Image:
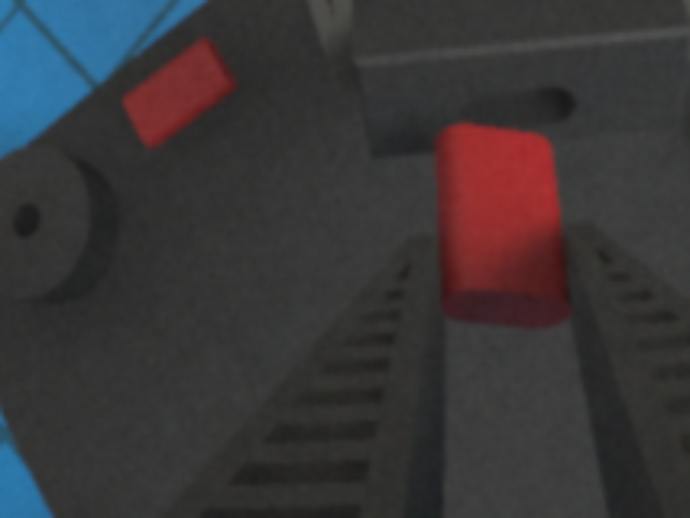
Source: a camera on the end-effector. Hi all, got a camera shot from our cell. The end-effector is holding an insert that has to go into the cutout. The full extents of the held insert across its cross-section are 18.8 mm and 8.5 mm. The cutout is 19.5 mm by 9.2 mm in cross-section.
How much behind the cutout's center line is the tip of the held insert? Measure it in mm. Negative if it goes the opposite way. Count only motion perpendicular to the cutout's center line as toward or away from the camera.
-3.1
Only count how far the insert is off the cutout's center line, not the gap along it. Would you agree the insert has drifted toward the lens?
Yes
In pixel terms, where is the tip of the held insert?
(493, 147)
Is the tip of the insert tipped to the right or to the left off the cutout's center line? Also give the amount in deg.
Right, 1.7°
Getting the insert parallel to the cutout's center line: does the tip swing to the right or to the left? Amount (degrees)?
Left, 1.7°
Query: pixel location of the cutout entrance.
(518, 109)
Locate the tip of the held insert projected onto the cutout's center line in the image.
(525, 155)
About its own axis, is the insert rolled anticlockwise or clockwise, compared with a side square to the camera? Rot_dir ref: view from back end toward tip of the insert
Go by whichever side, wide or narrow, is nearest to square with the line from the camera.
Clockwise
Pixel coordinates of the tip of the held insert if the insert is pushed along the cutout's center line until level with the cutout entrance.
(488, 100)
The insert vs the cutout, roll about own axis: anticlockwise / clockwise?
Clockwise
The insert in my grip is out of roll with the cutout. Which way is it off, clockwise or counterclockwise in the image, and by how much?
Clockwise, by 17.7°.
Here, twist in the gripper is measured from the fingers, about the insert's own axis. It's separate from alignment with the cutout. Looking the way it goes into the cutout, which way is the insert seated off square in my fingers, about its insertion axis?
Clockwise
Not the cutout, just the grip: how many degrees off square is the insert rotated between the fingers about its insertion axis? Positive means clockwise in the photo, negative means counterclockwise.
17.7°
